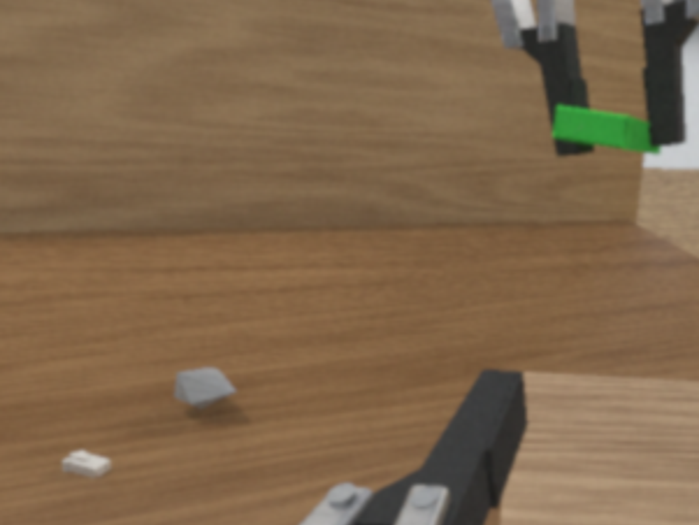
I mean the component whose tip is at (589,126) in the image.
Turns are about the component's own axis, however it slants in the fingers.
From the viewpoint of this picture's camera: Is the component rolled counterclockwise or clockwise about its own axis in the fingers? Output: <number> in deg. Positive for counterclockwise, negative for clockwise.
-14
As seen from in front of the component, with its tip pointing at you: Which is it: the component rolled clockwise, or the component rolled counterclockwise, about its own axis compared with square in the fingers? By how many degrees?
clockwise, 14°
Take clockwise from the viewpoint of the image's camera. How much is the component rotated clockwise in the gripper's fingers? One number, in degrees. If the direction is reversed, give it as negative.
14
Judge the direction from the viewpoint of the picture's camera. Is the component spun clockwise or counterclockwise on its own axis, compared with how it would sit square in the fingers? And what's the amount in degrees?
clockwise, 14°
